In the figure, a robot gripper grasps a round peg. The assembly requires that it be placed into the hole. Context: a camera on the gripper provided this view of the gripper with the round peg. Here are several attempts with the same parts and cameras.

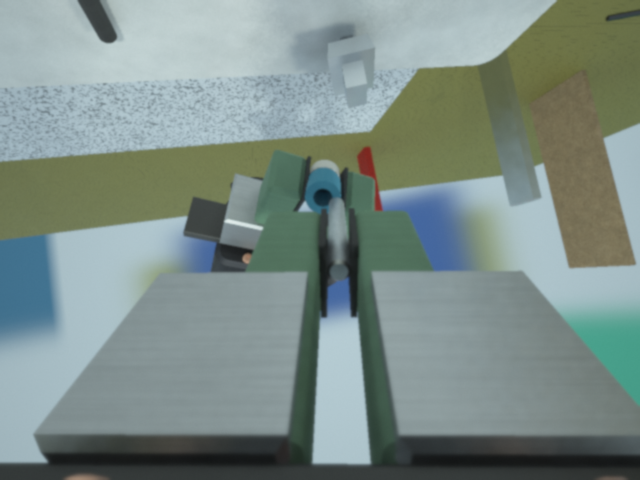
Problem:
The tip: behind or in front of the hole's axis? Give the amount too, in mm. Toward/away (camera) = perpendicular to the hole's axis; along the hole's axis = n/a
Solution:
behind, 2.0 mm
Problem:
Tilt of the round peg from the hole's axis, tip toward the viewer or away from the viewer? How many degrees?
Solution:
away, 8°
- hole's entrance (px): [322, 197]
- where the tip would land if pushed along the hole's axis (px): [336, 203]

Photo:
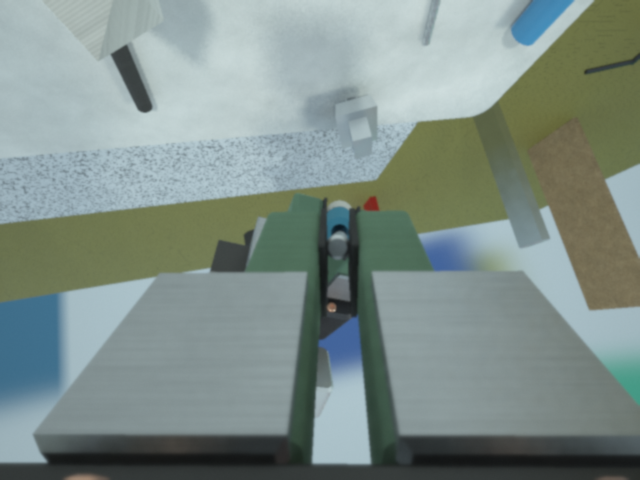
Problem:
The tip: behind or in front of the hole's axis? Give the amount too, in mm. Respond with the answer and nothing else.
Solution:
in front, 1.3 mm
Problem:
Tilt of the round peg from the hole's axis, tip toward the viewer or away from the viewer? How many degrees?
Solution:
away, 19°
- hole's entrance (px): [339, 232]
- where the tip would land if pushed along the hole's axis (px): [339, 228]

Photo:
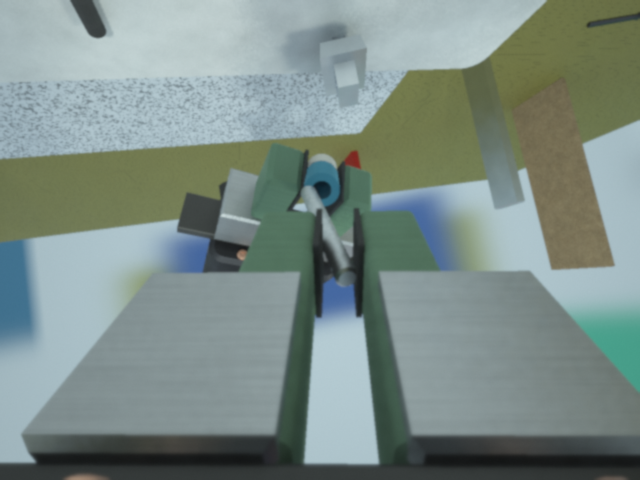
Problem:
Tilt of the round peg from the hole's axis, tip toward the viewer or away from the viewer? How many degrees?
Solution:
0°
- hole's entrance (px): [321, 190]
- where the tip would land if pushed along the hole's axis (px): [308, 189]

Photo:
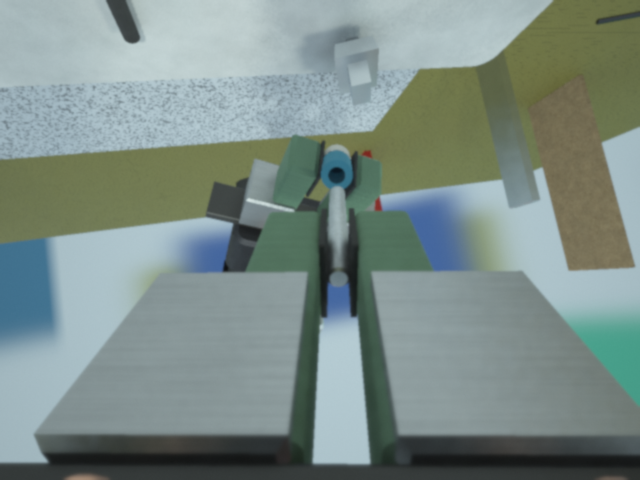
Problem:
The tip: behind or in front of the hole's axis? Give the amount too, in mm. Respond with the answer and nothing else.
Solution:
0.0 mm
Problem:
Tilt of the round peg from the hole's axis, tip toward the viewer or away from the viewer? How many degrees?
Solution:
0°
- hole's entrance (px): [336, 175]
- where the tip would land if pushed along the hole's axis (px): [336, 175]

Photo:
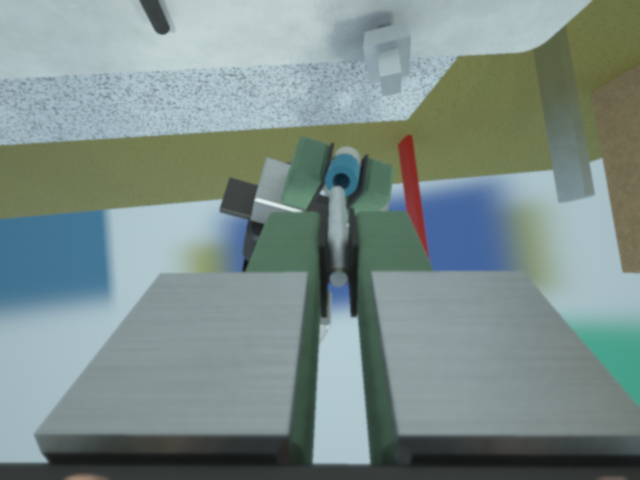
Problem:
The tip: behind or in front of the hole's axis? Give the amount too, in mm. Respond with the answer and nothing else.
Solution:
in front, 1.2 mm
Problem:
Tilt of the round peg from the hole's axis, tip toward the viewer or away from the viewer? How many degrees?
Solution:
away, 4°
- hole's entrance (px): [341, 181]
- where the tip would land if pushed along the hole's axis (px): [341, 178]

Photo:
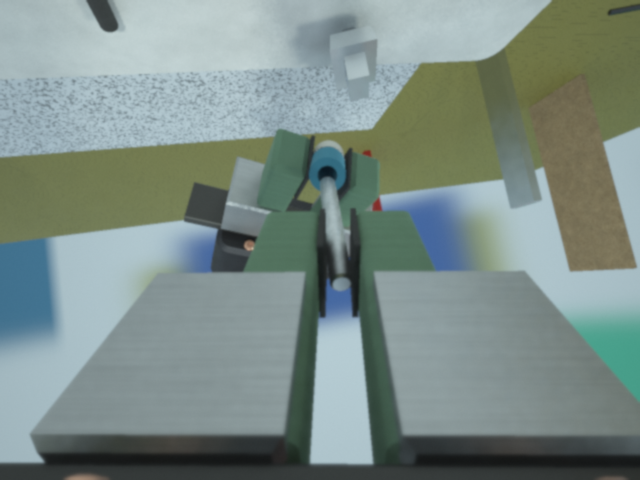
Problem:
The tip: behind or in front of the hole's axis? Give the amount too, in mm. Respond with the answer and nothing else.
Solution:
behind, 2.1 mm
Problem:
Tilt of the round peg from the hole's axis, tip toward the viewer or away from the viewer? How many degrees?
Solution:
toward, 6°
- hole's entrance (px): [327, 175]
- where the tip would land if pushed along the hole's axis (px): [327, 181]

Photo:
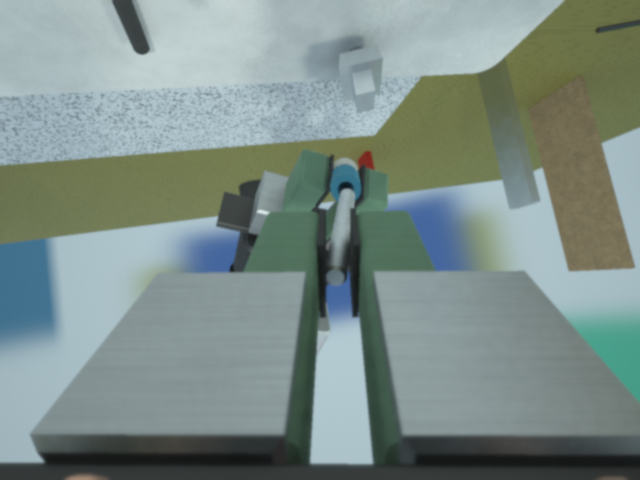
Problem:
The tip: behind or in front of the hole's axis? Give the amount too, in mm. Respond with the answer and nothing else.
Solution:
in front, 5.4 mm
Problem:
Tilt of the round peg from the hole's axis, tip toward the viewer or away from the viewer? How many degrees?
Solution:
away, 2°
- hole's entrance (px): [345, 189]
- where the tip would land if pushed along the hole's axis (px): [345, 175]
